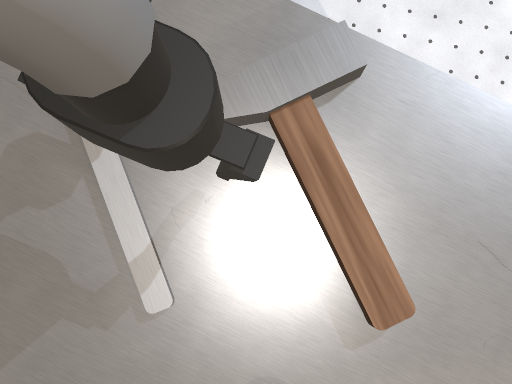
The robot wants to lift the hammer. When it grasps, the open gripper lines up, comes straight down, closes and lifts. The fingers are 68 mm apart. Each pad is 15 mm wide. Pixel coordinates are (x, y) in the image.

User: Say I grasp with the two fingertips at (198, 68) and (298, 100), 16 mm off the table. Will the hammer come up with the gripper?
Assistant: No
